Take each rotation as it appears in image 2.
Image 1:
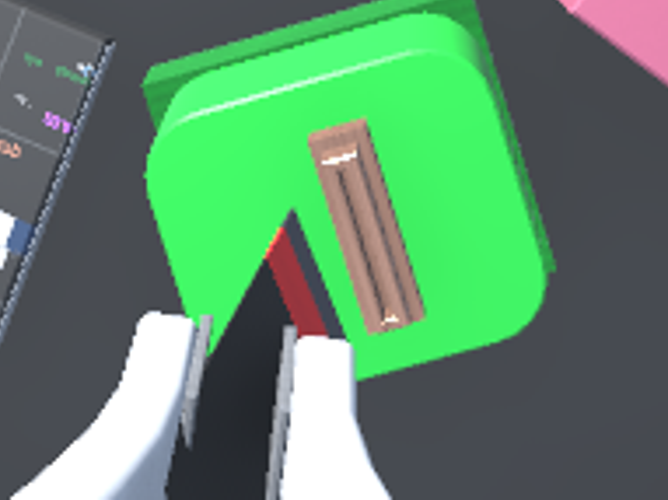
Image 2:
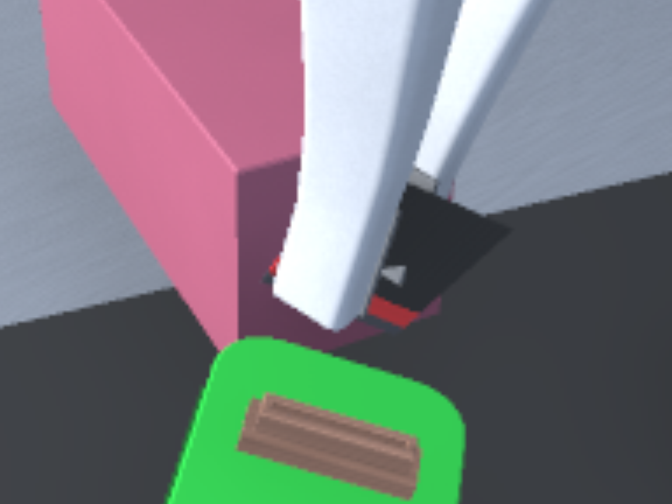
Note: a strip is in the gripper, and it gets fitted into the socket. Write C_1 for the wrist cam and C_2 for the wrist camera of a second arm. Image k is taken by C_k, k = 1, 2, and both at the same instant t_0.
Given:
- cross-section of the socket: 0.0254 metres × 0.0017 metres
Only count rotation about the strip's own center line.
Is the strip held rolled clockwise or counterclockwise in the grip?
Counterclockwise

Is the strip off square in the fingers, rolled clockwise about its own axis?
No
